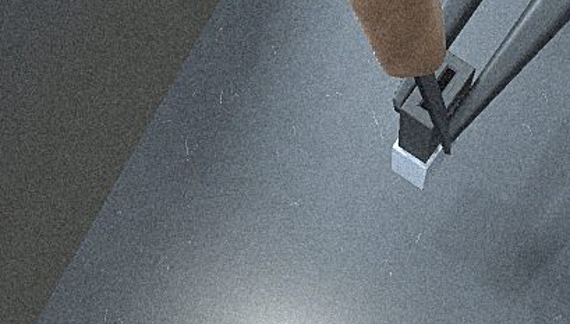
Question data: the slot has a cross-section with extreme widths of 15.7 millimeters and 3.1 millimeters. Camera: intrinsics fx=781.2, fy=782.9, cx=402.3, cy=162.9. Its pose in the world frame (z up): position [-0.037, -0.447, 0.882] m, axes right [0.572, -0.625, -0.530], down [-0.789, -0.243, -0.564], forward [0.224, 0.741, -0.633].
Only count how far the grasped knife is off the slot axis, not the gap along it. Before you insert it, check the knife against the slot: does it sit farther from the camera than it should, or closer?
Closer

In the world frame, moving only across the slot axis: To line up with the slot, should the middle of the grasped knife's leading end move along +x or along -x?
+x

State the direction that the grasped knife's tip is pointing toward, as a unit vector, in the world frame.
[0.07, 0.51, -0.86]

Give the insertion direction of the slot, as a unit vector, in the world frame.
[0.00, 0.67, -0.74]

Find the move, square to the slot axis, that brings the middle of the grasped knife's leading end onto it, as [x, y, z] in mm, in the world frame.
[12.8, 9.2, 8.3]

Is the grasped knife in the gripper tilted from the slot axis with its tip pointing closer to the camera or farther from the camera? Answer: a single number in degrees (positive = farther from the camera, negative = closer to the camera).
0

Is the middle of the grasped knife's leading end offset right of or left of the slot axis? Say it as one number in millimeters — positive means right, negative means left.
+7

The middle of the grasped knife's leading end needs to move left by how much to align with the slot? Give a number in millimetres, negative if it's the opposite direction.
+7

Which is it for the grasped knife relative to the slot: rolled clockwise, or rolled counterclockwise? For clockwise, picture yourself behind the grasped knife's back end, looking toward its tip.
counterclockwise

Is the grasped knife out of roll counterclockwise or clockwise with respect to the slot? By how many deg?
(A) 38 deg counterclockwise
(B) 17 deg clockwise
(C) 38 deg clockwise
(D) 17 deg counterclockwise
A

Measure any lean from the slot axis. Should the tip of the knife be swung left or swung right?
It should be swung left.

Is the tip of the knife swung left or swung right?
It's swung right.

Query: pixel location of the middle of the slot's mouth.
[438, 88]

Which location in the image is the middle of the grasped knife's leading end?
[449, 140]

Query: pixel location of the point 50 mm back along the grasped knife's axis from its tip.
[424, 72]

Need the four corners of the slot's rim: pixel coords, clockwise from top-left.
[448, 66], [456, 71], [428, 110], [420, 105]

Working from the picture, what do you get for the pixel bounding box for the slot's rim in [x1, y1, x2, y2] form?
[420, 66, 456, 110]

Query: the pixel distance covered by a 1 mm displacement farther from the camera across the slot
3.0

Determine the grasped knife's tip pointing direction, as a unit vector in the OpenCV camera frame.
[0.18, 0.30, 0.94]

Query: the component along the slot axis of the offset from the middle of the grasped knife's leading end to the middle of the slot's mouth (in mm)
3 mm

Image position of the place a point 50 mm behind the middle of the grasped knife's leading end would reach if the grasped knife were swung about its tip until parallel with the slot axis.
[465, 80]

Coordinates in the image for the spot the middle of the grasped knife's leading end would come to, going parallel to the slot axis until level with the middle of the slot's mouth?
[448, 142]

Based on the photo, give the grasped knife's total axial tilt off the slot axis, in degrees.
12 deg
